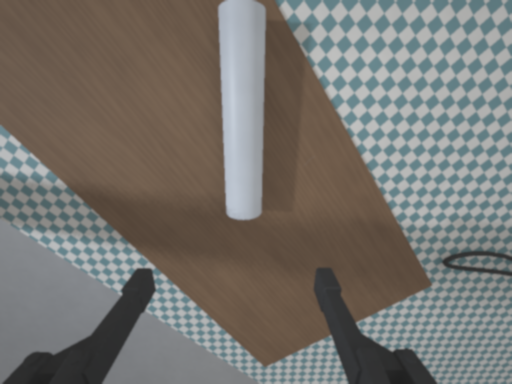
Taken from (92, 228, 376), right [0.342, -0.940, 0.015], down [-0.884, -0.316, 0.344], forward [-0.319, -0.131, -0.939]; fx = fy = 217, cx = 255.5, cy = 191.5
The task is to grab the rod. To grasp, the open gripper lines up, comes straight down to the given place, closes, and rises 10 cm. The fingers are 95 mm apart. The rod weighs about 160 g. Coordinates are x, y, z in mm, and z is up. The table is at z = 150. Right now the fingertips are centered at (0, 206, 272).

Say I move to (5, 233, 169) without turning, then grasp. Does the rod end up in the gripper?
Yes.

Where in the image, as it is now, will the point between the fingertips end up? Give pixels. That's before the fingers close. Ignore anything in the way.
(219, 196)

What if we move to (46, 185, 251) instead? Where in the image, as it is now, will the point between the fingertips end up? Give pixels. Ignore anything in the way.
(291, 210)

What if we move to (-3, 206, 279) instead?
(232, 291)

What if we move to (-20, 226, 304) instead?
(176, 348)
